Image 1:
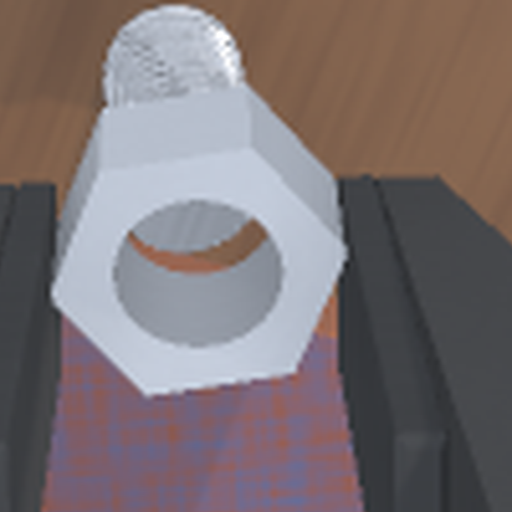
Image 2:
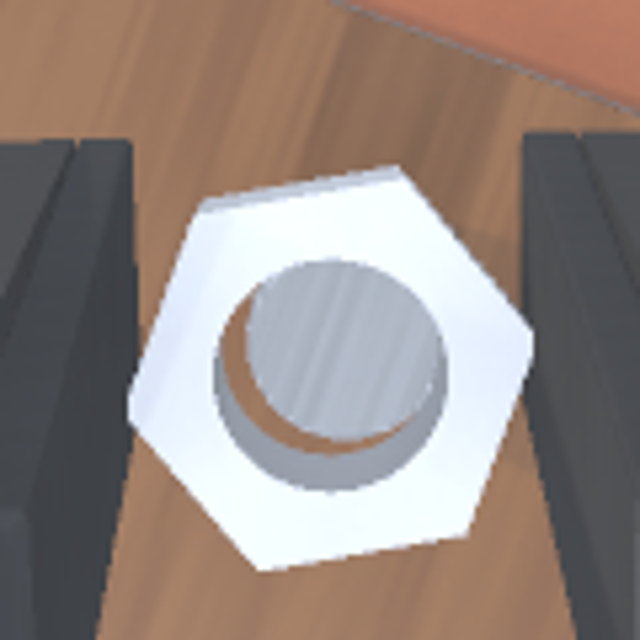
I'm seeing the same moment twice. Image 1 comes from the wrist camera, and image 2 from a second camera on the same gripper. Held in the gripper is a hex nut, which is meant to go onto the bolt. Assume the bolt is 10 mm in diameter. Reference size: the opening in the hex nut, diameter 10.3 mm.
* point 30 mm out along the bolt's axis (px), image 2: (319, 483)
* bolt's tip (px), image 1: (185, 190)
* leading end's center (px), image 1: (197, 204)
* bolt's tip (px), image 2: (346, 343)
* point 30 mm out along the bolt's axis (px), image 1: (211, 463)
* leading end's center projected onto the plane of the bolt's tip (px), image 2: (332, 341)
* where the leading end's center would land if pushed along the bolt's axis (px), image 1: (195, 190)
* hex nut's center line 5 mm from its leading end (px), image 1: (197, 244)
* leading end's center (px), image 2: (330, 347)
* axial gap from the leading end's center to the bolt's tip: 1.8 mm
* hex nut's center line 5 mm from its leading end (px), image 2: (330, 364)
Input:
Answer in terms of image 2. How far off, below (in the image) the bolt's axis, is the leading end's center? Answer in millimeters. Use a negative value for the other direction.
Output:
-0.1
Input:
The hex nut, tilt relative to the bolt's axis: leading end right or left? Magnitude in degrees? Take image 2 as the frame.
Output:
left, 2°
